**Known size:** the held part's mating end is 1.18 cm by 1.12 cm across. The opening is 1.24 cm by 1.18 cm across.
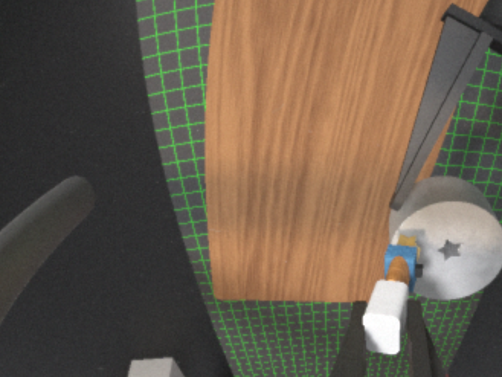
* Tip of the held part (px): (408,243)
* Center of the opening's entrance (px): (450,250)
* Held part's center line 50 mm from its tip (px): (387,313)
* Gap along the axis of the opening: 2.4 mm
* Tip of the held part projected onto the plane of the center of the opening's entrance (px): (407,240)

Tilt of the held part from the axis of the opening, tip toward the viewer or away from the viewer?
Away

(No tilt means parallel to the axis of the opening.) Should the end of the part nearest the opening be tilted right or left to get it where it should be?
left

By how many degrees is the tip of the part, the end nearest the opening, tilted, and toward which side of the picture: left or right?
10° to the right

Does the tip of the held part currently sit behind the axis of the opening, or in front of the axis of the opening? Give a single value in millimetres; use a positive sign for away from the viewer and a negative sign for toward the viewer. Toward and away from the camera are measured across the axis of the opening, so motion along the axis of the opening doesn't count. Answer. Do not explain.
-9.7

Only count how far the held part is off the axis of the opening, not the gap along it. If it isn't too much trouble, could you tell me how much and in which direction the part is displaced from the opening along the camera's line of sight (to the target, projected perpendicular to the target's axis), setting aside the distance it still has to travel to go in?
9.7 mm toward the camera

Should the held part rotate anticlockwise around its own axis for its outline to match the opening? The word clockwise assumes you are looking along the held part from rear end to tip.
No

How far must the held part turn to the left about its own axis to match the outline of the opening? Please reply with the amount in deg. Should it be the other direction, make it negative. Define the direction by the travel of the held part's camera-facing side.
-16
